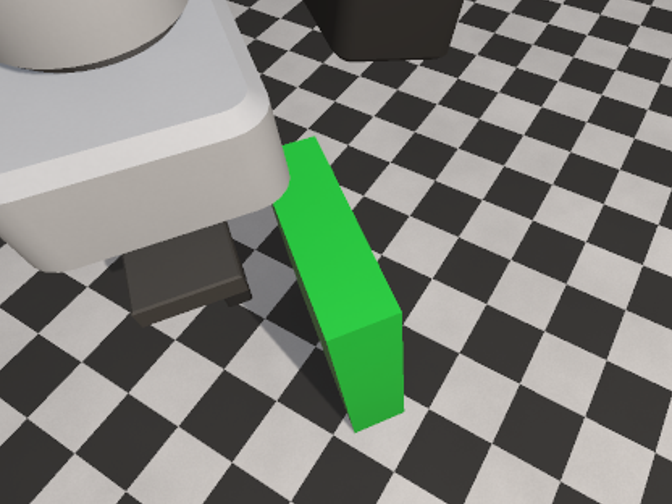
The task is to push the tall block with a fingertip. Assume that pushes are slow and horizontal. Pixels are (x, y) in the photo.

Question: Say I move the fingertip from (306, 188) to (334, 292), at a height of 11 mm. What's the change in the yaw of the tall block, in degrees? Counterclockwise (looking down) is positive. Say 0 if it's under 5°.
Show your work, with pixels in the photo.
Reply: In the photo, it goes mostly down.
The center of mass is at (336, 295). Projected to the push's height, it's at (345, 332).
The push's line passes through the center of mass.
Pushing down, through the center of mass, slides it with almost no turn.
Answer: 0
